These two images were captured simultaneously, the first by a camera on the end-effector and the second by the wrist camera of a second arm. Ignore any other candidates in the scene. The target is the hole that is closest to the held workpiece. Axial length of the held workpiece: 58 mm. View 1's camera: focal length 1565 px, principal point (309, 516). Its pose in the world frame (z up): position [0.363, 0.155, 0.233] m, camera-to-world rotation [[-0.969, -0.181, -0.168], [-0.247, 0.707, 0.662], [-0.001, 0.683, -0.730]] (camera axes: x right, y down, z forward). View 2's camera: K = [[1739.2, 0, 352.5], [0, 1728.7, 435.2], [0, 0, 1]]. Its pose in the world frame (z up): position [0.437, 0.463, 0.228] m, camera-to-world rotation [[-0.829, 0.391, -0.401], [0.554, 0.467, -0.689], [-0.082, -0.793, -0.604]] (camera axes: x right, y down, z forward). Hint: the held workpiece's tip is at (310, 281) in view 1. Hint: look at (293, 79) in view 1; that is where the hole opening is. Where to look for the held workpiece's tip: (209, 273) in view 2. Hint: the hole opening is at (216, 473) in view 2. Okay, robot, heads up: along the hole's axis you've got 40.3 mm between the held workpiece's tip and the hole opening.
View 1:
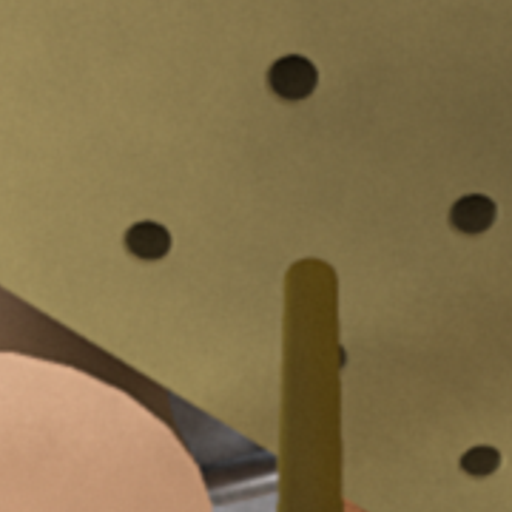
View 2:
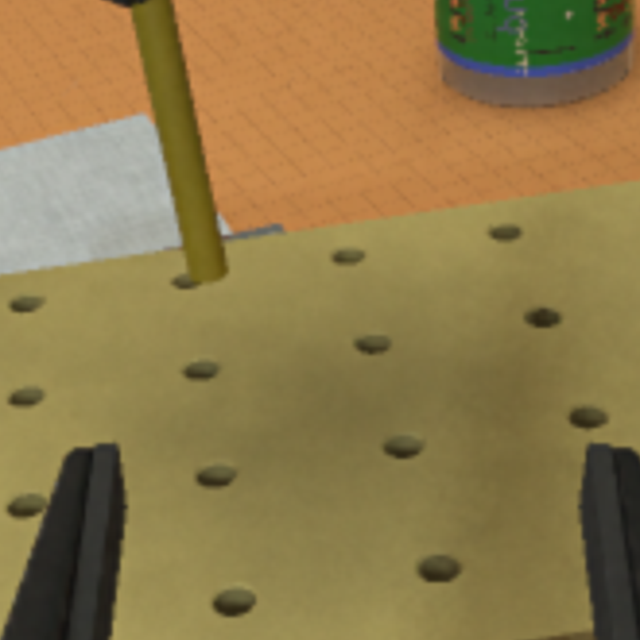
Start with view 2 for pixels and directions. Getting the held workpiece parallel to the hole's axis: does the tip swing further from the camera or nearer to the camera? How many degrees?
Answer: 3° further
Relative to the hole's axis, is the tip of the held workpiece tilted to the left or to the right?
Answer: Right
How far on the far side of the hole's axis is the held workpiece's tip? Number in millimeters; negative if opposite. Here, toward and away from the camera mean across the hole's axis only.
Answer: -1.4
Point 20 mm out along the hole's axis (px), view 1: (292, 159)
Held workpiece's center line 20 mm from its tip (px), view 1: (310, 381)
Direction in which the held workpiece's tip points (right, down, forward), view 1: [0.00, -0.63, 0.78]
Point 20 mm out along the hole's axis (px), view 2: (200, 378)
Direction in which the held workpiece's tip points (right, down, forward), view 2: [0.14, 0.82, 0.56]
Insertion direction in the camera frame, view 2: [0.08, 0.79, 0.60]
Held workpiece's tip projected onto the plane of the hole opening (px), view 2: (240, 475)
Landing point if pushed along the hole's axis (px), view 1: (310, 105)
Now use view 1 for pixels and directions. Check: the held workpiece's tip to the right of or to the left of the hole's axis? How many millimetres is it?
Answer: 2.3 mm right
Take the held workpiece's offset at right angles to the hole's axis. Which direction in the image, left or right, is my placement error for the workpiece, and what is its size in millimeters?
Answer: Right, 2.3 mm
